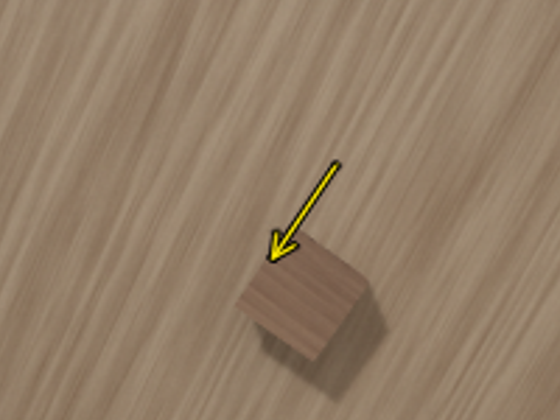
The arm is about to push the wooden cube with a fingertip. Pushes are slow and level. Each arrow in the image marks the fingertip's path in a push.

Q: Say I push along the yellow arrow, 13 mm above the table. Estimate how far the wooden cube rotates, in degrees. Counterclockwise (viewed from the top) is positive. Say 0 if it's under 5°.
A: 30
